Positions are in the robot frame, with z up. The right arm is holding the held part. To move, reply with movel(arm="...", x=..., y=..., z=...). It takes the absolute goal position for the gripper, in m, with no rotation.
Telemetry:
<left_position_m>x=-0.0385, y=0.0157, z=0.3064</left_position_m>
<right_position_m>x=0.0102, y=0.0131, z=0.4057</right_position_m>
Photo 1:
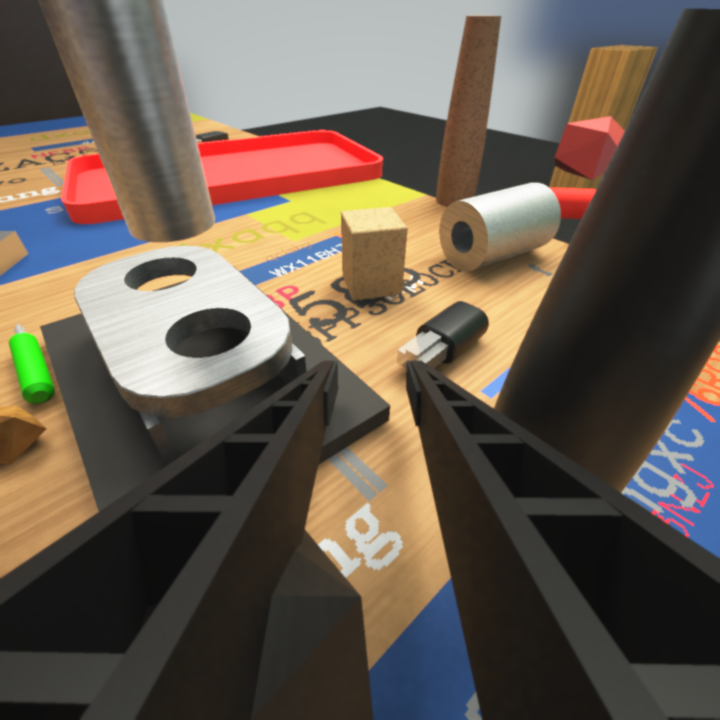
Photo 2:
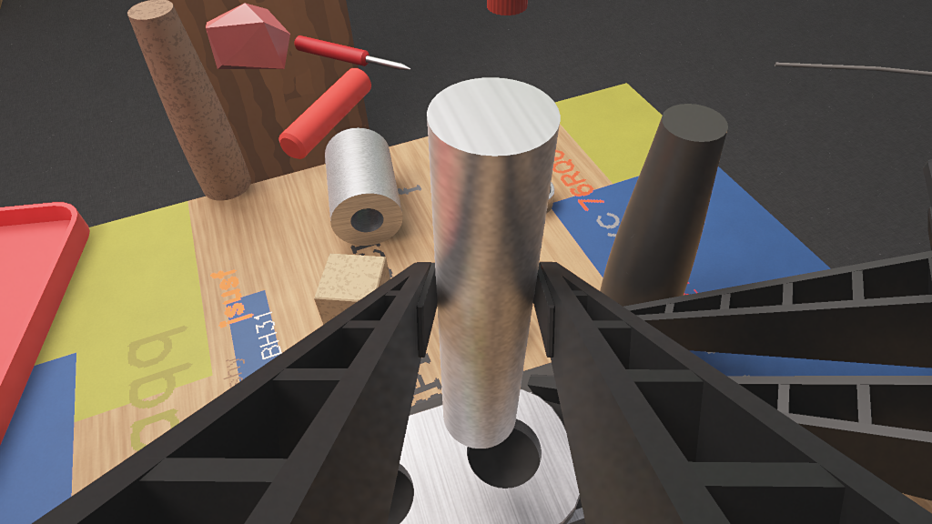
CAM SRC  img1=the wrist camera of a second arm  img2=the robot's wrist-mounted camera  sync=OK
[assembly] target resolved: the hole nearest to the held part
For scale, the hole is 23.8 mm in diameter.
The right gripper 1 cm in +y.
movel(arm="right", x=0.0102, y=0.0231, z=0.4057)
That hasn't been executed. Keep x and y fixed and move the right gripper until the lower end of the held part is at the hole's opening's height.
movel(arm="right", x=0.0102, y=0.0131, z=0.3769)
